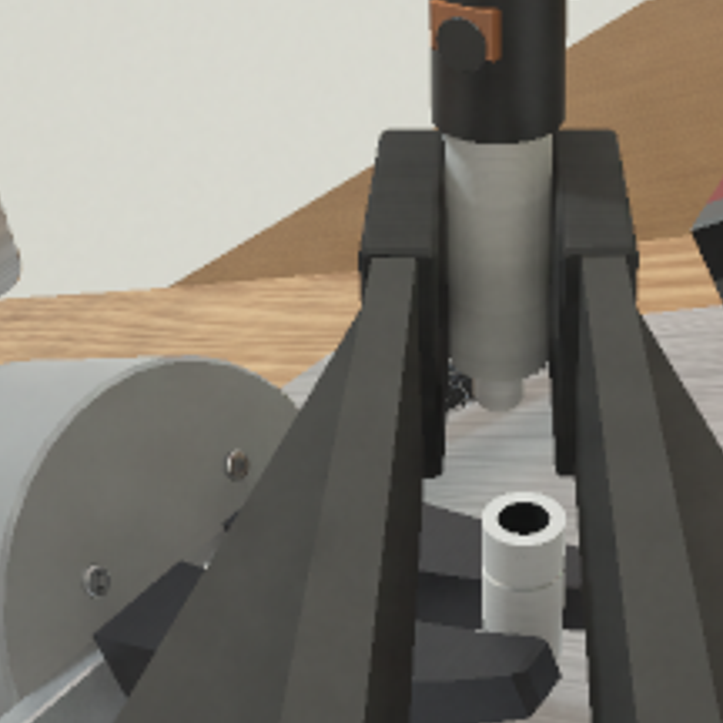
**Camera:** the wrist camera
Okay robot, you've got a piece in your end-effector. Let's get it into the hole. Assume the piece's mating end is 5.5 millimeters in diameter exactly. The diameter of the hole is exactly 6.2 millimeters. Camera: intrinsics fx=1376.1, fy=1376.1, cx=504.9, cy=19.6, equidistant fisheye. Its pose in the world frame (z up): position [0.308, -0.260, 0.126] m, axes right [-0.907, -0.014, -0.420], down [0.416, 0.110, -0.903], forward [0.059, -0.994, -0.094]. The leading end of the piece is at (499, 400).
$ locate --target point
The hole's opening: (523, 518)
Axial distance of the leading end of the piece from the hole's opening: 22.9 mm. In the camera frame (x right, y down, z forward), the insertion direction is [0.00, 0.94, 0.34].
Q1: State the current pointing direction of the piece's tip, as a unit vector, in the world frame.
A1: [0.41, -0.23, -0.88]

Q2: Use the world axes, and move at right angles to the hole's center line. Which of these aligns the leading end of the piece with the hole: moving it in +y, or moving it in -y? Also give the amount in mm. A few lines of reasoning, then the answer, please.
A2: Move right ≈ 2.9 mm, along [-0.91, -0.01, -0.42]
Move away from the camera ≈ 6.9 mm, along [-0.09, -0.97, 0.21]
y: 2.9 × -0.01 + 6.9 × -0.97 = -6.7 mm
So: -y, 6.7 mm

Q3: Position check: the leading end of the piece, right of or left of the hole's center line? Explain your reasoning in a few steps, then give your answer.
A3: Tip at (499, 400), hole at (523, 518)
Gap along the axis ≈ 22.9 mm
Pushed straight in, it lands at (499, 554)
Its miss has a component of 24.0 px left
Scale that way ≈ 8.33 px/mm
Offset = 24.0 / 8.33 = 2.9 mm
So: left

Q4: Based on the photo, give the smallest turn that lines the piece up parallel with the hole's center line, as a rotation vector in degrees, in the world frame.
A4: [0, 0, 0]

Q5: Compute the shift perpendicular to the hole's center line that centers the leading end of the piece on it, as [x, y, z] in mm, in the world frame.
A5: [-3.2, -6.7, 0.2]

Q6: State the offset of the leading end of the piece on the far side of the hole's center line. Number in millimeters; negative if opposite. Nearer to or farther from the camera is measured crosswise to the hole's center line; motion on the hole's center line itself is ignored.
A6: -6.9

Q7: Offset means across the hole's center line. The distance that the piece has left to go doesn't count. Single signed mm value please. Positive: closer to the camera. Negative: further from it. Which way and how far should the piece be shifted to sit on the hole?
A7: -6.9

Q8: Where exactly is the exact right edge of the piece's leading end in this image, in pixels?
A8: (519, 400)

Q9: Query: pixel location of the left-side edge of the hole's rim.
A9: (498, 518)

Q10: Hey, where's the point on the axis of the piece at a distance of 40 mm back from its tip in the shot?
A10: (498, 60)

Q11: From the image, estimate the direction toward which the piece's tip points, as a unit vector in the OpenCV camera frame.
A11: [0.00, 0.94, 0.34]

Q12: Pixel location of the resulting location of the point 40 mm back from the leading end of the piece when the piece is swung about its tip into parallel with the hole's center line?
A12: (498, 60)
